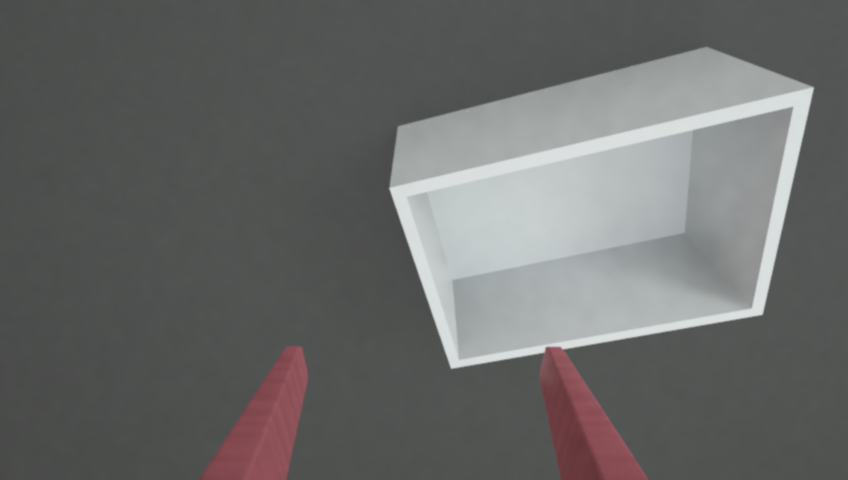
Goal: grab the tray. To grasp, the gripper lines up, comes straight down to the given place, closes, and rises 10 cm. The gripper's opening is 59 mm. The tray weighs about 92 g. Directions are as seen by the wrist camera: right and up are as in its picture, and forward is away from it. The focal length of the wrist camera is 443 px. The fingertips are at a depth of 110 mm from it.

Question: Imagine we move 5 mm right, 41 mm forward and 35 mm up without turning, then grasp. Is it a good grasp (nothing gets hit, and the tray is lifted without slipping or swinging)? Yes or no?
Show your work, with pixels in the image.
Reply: Open fingertips: (351, 224) and (524, 224)
Their height above the table: 40 mm
Way in: clear.
The fingers overlap it by 12 mm from their tips.
They only catch its edge, so the first finger pushes it aside.
Answer: No

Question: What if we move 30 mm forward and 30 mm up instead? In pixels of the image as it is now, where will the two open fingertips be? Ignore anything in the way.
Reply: (330, 239) and (517, 239)

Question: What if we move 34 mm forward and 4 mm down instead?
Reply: (333, 343) and (514, 343)

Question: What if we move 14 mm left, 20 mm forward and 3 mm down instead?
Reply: (277, 351) and (477, 351)
